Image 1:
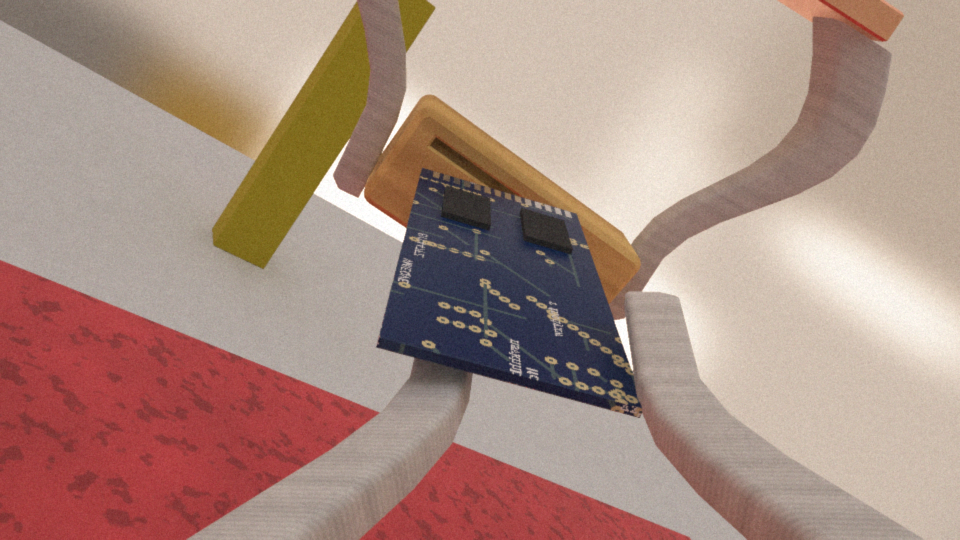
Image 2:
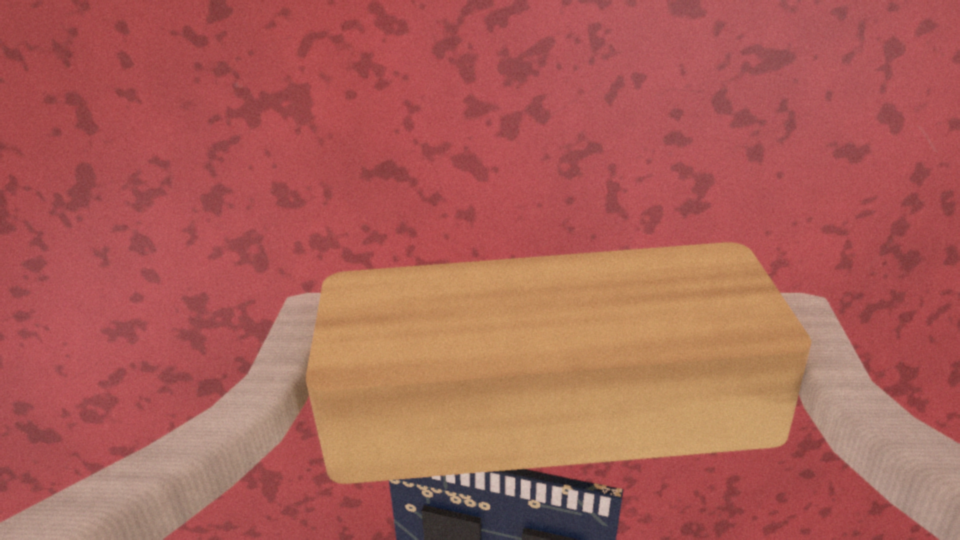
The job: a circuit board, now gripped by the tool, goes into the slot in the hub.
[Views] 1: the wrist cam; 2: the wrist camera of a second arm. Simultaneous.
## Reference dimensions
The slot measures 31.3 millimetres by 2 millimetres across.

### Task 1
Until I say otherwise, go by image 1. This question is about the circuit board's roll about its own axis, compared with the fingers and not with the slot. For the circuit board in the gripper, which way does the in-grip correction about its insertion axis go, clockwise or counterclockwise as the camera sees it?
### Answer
counterclockwise
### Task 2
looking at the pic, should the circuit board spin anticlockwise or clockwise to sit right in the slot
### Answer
clockwise
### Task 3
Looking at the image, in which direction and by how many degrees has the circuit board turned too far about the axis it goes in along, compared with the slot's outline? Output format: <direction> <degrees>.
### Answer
counterclockwise 19
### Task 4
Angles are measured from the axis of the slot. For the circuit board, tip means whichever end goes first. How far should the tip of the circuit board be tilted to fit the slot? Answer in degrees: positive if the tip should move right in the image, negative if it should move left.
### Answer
-3°
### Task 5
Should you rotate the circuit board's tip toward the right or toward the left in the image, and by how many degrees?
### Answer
Toward the left, 3°
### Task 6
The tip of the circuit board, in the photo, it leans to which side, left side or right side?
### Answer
right
